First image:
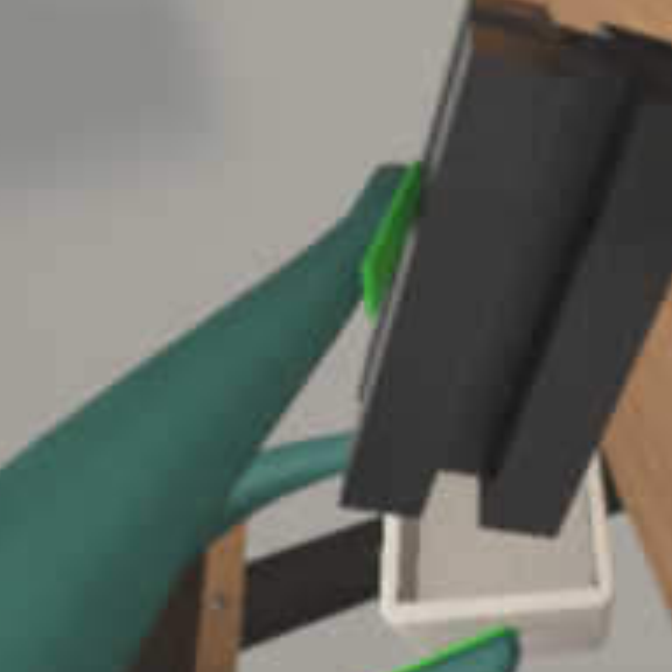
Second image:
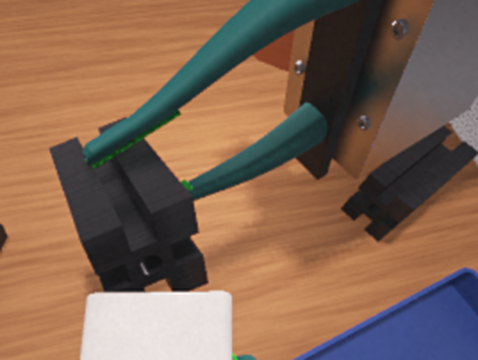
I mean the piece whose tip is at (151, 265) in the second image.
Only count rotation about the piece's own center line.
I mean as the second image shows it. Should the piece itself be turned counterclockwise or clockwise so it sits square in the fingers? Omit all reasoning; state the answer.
counterclockwise
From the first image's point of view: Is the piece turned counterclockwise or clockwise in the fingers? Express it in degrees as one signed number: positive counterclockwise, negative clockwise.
5
